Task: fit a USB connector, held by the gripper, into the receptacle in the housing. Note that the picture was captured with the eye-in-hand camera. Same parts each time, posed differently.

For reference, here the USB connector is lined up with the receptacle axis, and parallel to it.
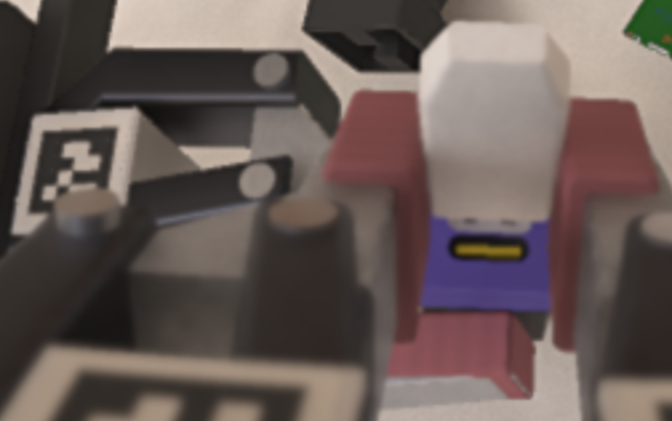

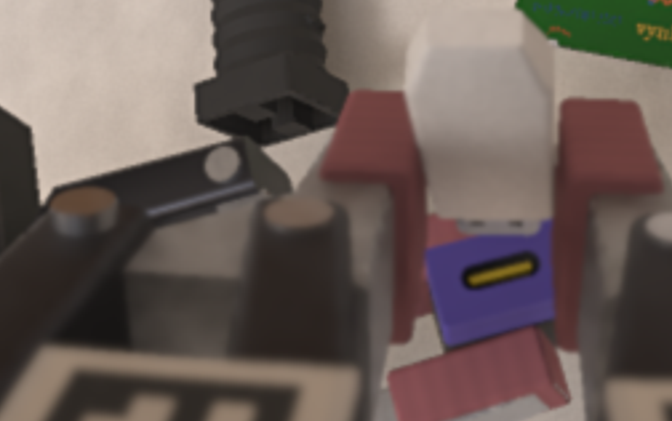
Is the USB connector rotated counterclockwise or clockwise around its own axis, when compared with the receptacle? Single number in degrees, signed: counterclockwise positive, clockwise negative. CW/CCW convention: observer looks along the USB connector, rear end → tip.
-17.8

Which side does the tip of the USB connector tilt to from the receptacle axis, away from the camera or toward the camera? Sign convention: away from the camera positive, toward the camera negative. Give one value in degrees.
-0.8

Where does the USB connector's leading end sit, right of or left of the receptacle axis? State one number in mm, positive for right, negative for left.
-0.5
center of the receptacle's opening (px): (500, 270)
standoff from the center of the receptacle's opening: 10.5 mm

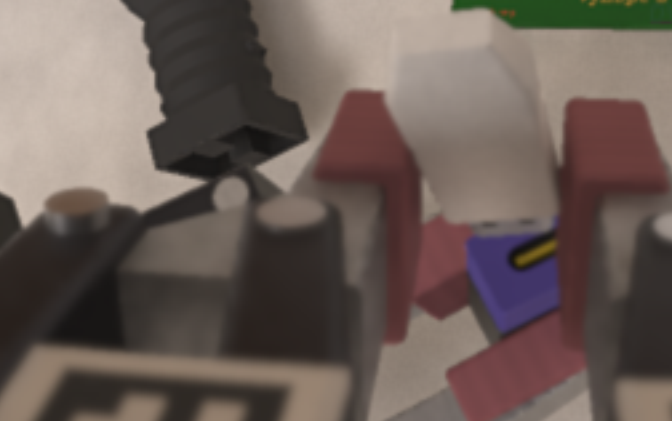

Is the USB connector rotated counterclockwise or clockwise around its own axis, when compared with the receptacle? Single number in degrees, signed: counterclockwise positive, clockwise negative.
-25.7

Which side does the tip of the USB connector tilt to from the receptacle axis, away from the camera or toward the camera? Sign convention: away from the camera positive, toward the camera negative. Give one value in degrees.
+0.1

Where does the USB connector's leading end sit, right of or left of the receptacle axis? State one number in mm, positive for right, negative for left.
-3.5
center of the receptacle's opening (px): (545, 246)
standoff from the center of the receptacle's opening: 8.5 mm
